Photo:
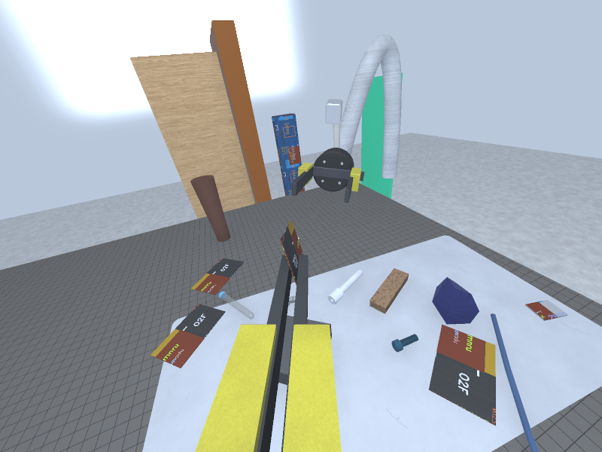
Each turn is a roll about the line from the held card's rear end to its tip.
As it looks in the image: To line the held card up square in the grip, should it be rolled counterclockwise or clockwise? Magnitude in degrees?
clockwise, 18°
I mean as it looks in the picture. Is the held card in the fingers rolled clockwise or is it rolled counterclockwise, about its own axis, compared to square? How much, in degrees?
counterclockwise, 18°
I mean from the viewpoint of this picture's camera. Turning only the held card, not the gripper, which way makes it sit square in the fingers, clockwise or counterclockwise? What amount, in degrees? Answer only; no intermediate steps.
clockwise, 18°
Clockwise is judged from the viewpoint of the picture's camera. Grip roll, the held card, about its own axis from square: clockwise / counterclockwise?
counterclockwise
